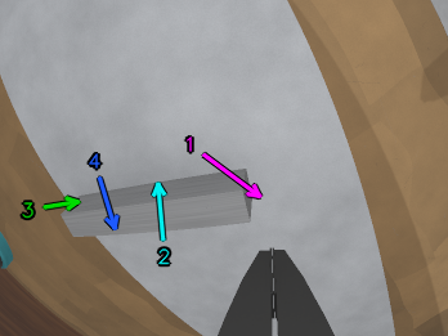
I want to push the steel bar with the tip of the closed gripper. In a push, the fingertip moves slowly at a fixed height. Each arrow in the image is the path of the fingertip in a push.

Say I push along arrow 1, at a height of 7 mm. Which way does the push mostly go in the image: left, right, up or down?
right

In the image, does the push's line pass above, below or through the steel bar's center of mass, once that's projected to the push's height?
Above it

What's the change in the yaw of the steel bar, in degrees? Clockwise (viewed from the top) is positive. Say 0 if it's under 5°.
15
